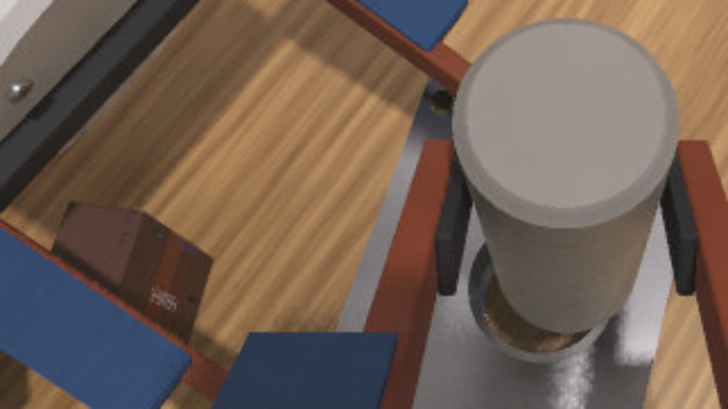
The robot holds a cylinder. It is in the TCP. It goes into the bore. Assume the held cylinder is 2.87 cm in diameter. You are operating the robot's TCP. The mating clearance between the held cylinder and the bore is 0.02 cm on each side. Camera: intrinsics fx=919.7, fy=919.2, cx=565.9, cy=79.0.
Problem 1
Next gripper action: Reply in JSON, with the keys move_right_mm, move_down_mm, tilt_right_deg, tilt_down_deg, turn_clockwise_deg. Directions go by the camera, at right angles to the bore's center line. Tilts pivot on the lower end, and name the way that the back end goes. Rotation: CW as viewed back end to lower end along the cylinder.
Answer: {"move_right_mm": -5.5, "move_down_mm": 0.6, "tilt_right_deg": 0, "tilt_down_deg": 0, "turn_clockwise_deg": 0}
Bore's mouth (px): (542, 285)
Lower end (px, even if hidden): (567, 262)
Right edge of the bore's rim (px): (607, 285)
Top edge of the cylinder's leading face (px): (567, 204)
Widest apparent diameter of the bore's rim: 131 px
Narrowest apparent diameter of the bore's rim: 129 px
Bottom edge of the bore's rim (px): (541, 352)
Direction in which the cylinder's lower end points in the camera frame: [0.00, 0.41, 0.91]
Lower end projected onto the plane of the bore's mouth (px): (567, 283)
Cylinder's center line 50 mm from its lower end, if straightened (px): (567, 186)
